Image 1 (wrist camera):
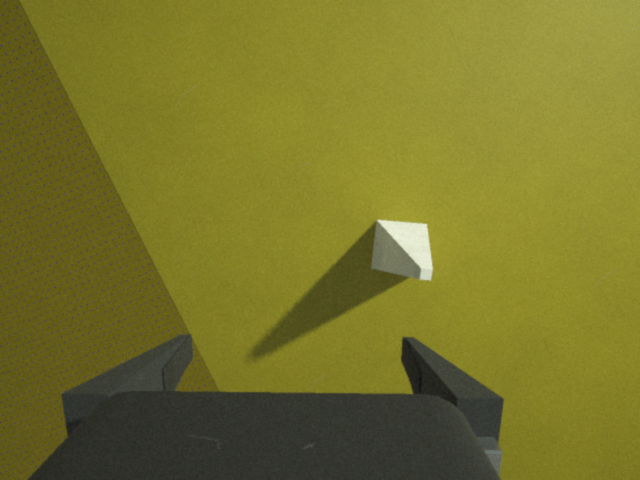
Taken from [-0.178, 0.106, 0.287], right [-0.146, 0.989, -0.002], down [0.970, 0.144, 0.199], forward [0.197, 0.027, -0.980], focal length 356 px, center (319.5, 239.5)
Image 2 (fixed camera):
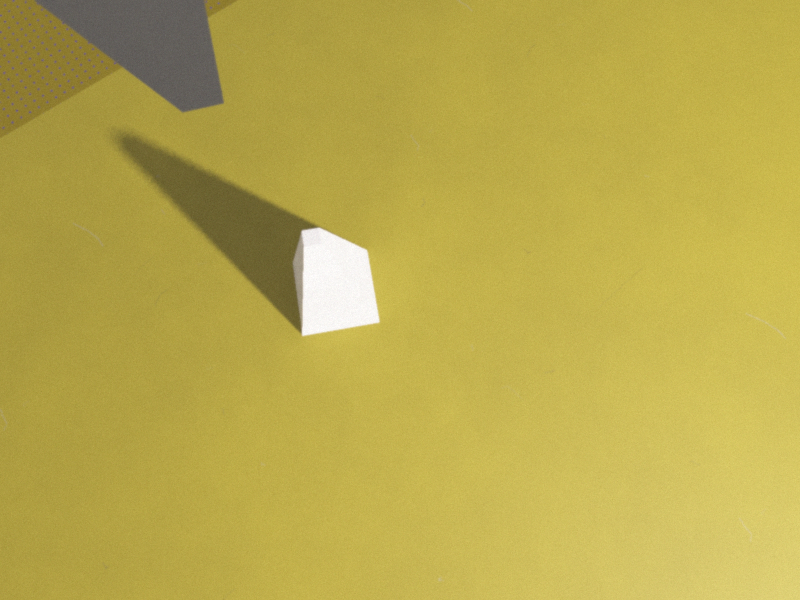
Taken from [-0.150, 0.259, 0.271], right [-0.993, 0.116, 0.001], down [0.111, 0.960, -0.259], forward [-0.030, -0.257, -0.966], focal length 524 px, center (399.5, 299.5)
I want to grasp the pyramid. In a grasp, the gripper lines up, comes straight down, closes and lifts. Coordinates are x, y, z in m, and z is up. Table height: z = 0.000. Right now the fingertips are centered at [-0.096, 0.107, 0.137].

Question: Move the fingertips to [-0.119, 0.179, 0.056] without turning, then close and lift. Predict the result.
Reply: It's held firmly, and lifts cleanly.

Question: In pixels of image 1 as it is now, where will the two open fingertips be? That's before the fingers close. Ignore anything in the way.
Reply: [344, 271] and [486, 273]

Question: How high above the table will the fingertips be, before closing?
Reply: 0.056 m

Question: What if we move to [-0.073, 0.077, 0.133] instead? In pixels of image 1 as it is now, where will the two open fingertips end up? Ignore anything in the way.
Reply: [128, 378] and [328, 380]

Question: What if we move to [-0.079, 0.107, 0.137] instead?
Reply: [189, 380] and [394, 383]
